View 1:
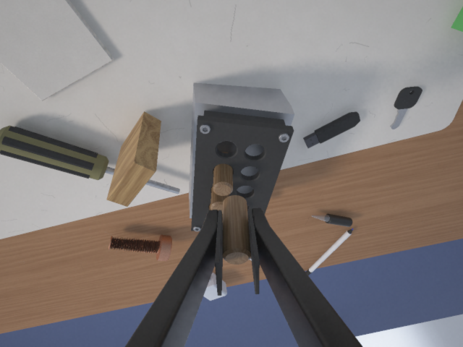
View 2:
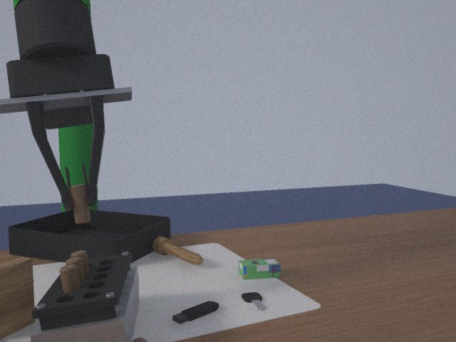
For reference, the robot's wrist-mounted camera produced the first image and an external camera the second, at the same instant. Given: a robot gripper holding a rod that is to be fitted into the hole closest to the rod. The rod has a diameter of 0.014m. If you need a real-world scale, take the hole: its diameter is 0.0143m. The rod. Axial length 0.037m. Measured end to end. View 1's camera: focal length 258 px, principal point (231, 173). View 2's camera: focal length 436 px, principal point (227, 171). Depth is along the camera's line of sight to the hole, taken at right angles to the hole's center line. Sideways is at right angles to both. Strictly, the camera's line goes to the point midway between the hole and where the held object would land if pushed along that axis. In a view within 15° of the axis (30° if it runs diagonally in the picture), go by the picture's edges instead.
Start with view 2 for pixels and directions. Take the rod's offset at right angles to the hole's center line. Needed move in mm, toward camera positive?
-5.5 mm

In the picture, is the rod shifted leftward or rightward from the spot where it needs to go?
It's shifted rightward.

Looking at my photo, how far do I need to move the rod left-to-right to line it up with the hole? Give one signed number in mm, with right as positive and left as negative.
-4.2 mm

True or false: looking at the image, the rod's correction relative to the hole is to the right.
False
